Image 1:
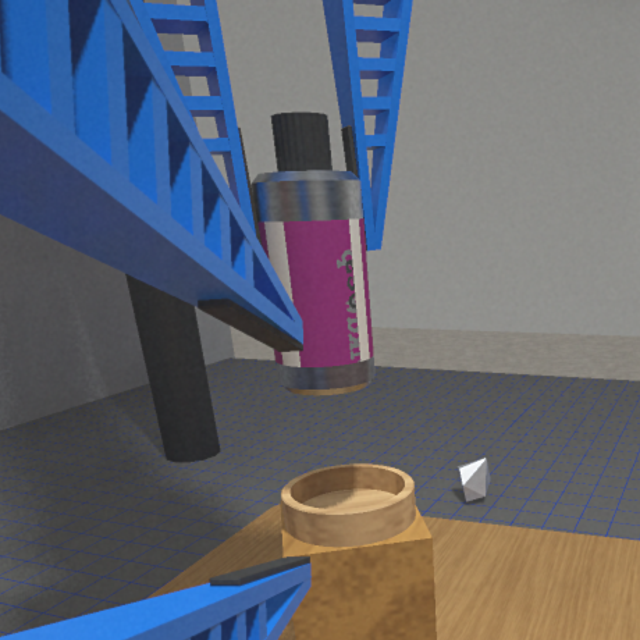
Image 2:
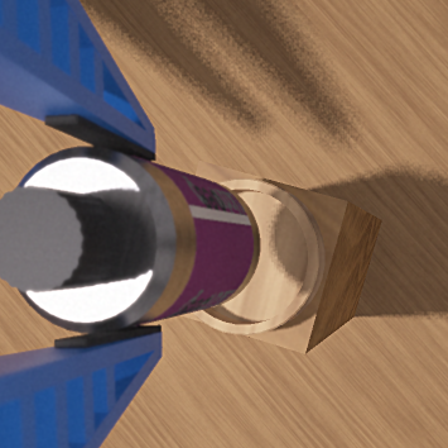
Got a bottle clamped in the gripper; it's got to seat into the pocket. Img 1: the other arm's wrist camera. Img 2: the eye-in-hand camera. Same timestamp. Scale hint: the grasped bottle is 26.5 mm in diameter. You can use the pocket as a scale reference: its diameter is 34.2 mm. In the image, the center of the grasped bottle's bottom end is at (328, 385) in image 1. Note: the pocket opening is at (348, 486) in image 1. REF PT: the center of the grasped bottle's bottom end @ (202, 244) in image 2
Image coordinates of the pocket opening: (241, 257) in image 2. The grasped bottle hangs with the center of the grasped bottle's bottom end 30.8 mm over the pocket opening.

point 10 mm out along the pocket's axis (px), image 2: (230, 257)
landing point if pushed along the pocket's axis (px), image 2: (241, 245)
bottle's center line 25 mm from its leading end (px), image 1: (317, 290)
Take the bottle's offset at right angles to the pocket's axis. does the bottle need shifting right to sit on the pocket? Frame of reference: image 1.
yes
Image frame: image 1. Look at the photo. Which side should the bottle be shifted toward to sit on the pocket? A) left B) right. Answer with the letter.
B
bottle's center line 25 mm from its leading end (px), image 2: (155, 243)
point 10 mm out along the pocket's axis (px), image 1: (344, 454)
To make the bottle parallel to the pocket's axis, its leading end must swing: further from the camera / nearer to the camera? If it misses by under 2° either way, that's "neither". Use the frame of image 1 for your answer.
neither
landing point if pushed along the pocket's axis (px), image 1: (338, 488)
